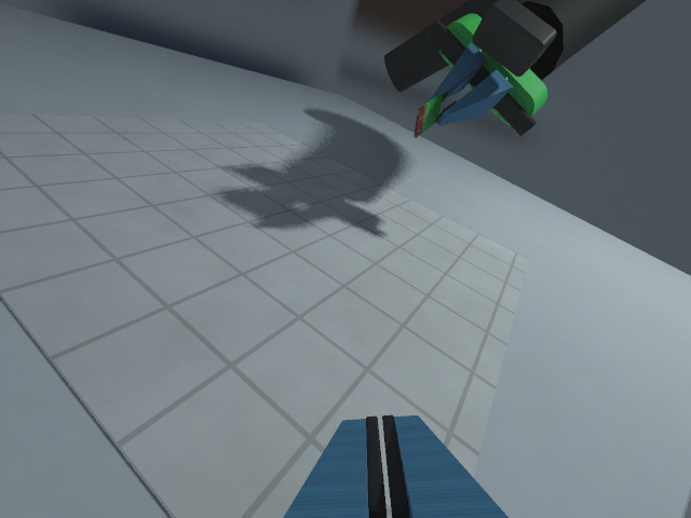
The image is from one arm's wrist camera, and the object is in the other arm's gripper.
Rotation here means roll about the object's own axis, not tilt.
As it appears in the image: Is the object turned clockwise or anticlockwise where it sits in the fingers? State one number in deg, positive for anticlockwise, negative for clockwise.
26
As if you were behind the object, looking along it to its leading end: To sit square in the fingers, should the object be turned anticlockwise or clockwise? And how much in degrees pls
anticlockwise, 26 deg
